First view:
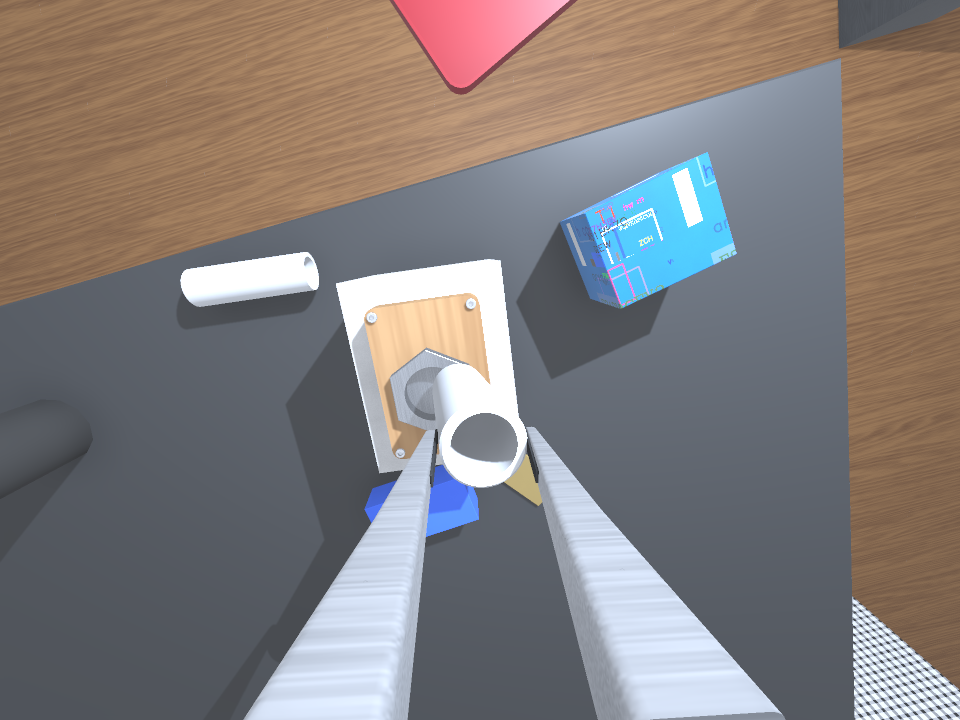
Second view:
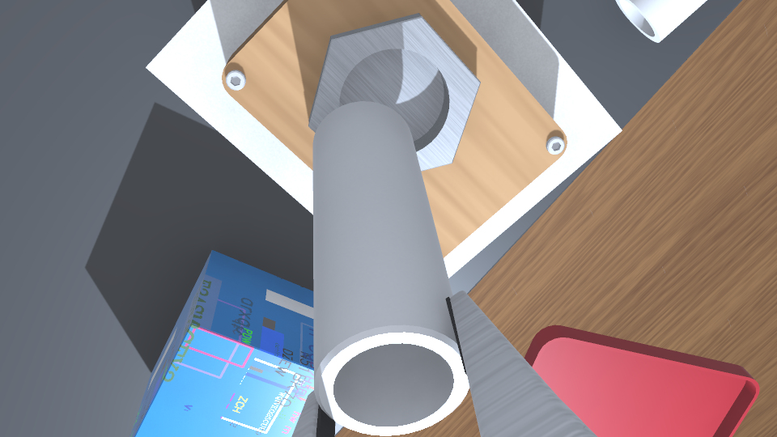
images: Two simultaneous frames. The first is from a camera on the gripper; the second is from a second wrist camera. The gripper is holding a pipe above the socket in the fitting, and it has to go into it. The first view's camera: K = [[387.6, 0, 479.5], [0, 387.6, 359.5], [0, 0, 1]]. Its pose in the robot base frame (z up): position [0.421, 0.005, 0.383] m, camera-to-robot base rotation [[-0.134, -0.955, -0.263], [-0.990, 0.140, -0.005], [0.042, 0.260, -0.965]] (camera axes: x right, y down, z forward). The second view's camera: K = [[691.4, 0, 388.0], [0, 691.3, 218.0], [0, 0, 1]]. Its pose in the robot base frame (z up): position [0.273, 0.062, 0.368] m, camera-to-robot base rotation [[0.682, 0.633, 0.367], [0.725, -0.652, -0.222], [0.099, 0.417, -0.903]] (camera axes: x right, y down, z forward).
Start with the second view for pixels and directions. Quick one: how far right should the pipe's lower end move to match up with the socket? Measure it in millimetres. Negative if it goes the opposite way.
+14.3

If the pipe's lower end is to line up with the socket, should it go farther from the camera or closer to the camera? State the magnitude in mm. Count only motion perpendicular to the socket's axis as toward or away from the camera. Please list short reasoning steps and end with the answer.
The second view: tip at x=363, y=147, socket at x=394, y=104
The first view: tip at x=458, y=389, socket at x=433, y=394
Let g be the gap along the axis, d the offset away from the second view's camera, and s the offset to the right in the second view
s ≈ -14.3 mm
In the second view it looks 9.1 mm out along the axis: 0.29 g + 0.95 d + 0.1 s = 9.1
In the first view it looks -6.1 mm out along the axis: 0.35 g - 0.93 d - 0.11 s = -6.1
Solving: g = 4.2 mm, d = 9.8 mm
Answer: closer, 9.8 mm

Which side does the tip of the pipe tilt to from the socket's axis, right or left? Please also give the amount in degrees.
right, 3°

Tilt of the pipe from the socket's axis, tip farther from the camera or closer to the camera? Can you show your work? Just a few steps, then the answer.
If it were straight, the pipe would be seen about 19° from end-on
It's seen about 29° from end-on
Its tail end leans 29 - 19 = 10° farther from the camera, so its tip points closer to the camera
Answer: closer

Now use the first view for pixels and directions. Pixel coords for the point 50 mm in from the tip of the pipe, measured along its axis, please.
x=467, y=408

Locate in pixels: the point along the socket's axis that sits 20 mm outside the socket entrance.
x=430, y=405

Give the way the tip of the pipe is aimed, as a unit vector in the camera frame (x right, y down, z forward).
[-0.14, -0.13, 0.98]

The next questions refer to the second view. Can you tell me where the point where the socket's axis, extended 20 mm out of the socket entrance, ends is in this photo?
x=401, y=121

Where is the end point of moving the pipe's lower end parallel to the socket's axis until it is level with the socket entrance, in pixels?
x=362, y=143

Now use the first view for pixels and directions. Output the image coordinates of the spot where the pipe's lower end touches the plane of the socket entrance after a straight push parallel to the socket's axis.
x=458, y=387

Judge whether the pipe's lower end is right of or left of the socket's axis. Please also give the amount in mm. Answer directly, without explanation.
right, 16.1 mm
